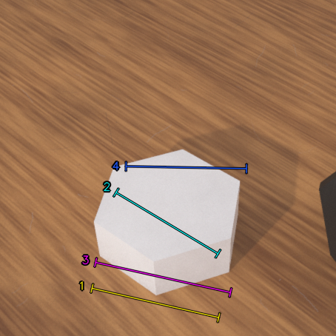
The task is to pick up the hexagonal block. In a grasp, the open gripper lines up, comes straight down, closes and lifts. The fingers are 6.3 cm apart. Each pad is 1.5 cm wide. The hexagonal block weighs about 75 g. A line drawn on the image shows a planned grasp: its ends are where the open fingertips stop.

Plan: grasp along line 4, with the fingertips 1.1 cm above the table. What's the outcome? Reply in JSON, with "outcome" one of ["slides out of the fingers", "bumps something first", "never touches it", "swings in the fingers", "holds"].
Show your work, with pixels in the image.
Open fingertips: (125, 166) and (246, 168)
Way in: clear.
The fingers overlap it by 1.4 cm from their tips.
They meet a corner or a slope.
That's too steep for friction to hold.
Answer: {"outcome": "slides out of the fingers"}
